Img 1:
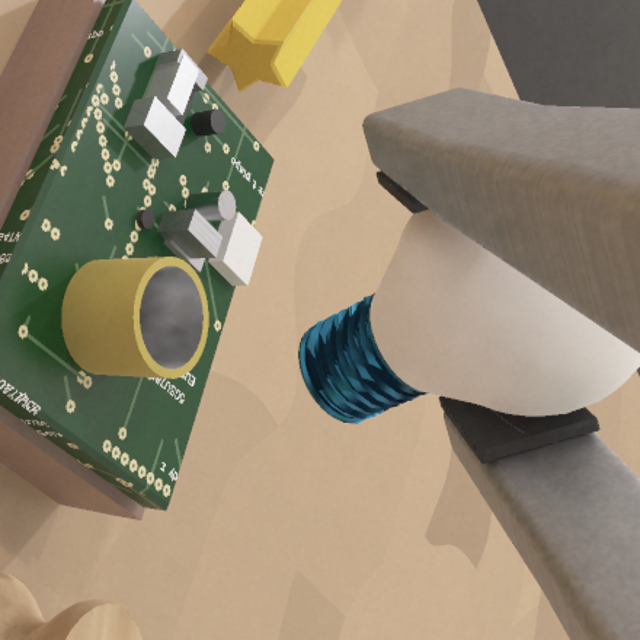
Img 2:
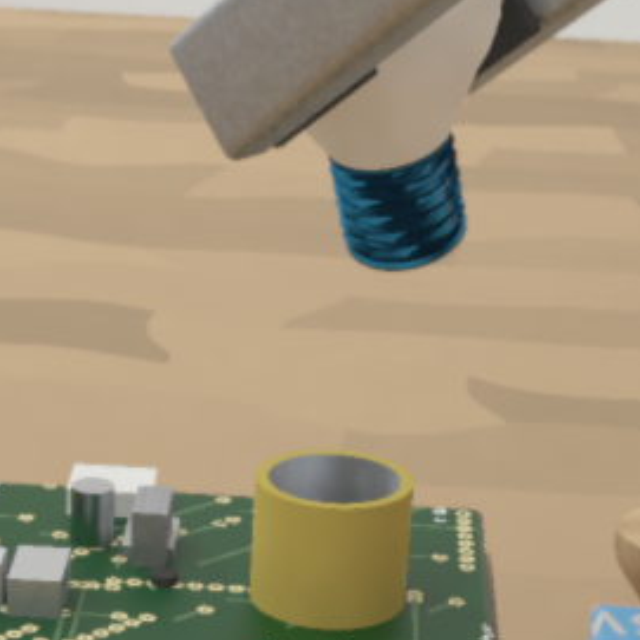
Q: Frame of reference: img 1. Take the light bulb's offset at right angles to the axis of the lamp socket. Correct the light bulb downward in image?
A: No
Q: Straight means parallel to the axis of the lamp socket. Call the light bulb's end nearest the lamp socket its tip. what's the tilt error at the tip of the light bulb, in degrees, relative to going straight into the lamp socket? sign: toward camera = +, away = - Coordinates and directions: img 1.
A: -12.4°
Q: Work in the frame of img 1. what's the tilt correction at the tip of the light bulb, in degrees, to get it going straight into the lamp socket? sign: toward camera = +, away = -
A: +12.4°
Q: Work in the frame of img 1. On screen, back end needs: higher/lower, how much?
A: Lower, 20.4°
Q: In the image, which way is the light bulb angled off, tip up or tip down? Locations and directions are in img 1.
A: Tip down
